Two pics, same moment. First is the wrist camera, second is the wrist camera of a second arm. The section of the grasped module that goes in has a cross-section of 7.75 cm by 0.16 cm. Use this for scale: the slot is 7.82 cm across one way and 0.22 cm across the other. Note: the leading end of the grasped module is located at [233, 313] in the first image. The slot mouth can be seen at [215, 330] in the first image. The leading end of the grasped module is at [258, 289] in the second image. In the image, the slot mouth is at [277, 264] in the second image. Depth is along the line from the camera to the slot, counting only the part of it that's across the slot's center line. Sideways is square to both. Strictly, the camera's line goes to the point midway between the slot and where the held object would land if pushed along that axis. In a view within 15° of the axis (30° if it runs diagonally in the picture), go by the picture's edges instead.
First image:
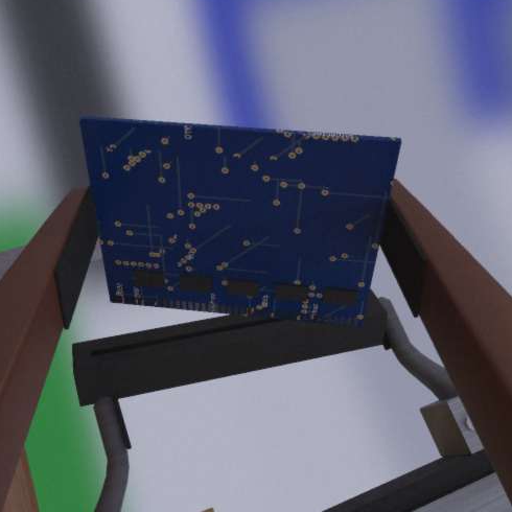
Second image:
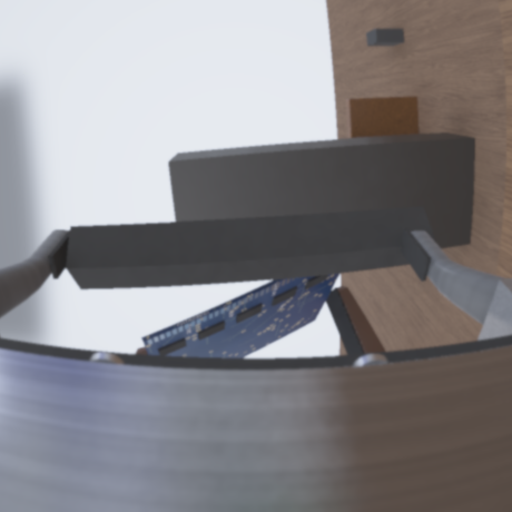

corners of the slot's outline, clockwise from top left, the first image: [94, 350], [325, 307], [328, 311], [95, 356]
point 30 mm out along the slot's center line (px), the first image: [213, 254]
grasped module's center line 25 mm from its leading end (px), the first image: [234, 253]
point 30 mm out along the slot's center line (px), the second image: [263, 298]
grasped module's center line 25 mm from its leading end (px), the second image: [251, 320]
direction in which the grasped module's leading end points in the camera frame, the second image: [0.05, -0.66, -0.75]
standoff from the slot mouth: 9 mm
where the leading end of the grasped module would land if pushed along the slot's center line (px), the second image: [262, 277]
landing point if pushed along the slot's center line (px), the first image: [234, 335]

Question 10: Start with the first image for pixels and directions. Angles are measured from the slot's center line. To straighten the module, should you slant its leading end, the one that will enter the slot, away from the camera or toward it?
toward

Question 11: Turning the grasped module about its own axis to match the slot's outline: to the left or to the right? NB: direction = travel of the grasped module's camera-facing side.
right

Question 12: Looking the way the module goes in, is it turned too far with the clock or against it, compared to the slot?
With it

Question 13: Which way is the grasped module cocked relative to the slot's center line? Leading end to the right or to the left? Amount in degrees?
1 deg left

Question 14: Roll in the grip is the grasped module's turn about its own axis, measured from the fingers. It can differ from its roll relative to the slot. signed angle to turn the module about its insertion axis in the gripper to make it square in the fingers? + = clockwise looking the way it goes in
-9°

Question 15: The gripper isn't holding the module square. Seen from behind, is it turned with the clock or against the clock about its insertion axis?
It's turned with the clock.

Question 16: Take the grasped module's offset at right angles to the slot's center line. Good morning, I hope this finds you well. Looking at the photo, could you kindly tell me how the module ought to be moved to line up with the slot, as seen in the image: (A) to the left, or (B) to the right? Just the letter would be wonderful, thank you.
A

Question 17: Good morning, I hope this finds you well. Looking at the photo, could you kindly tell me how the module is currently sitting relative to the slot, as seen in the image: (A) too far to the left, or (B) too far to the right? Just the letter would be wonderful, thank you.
B

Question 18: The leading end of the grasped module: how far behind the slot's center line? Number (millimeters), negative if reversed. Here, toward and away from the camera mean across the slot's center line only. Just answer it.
-2

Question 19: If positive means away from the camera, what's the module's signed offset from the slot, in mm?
-2 mm
